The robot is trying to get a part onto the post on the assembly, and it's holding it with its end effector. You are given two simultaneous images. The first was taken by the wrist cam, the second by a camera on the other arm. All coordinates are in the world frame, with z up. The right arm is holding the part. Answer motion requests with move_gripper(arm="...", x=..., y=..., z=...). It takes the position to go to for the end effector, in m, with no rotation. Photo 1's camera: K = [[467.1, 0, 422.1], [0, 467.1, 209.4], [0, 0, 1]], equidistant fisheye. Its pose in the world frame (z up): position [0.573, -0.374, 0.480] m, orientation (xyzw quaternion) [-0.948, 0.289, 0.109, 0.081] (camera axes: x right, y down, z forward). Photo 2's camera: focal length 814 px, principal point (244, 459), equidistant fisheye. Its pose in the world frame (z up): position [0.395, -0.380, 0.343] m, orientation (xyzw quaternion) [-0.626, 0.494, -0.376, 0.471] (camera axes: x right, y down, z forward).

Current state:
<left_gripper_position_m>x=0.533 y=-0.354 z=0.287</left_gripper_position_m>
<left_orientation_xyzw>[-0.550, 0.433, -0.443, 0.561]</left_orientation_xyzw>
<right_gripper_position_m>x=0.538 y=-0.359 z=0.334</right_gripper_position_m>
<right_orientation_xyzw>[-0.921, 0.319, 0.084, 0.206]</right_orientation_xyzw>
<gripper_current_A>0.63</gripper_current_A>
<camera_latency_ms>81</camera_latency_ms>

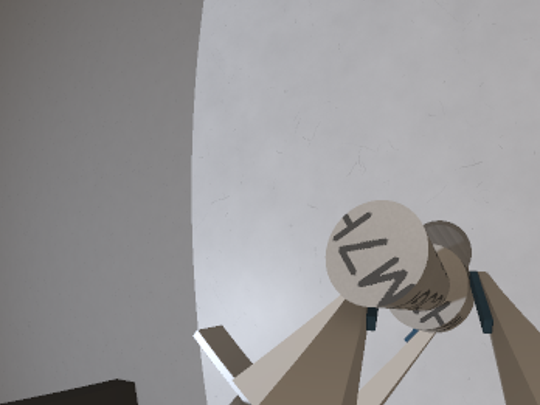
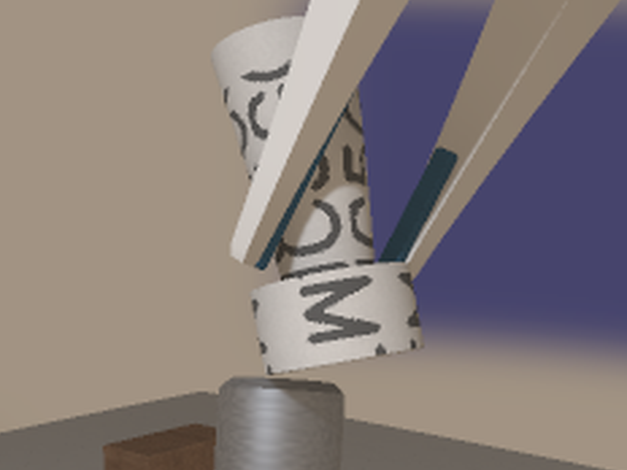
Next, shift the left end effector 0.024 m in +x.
move_gripper(arm="left", x=0.557, y=-0.354, z=0.287)
